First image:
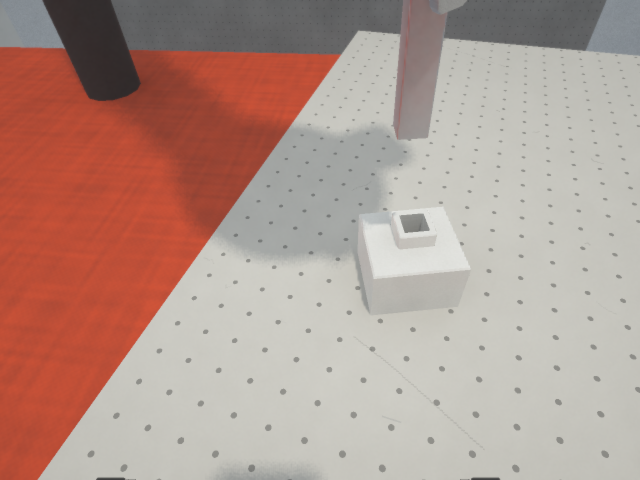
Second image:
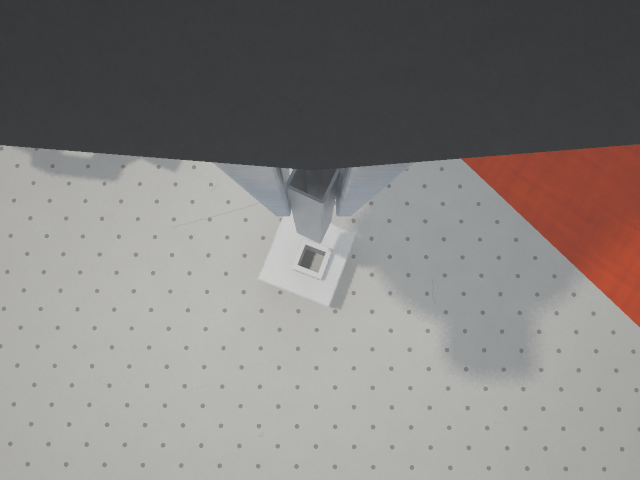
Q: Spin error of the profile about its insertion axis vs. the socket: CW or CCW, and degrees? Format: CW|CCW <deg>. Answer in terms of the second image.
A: CW 4
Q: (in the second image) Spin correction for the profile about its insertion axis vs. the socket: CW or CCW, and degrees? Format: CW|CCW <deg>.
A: CCW 4
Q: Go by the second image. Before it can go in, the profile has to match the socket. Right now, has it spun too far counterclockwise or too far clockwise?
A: clockwise
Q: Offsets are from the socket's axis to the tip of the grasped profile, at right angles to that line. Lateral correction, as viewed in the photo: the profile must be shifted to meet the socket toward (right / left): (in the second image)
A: Left
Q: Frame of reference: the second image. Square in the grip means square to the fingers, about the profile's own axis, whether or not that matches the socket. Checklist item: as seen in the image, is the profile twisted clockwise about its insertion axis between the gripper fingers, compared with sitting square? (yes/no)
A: Yes
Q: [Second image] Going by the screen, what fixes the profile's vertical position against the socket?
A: Bring it lower
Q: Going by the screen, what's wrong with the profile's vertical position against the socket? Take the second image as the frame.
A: It's high
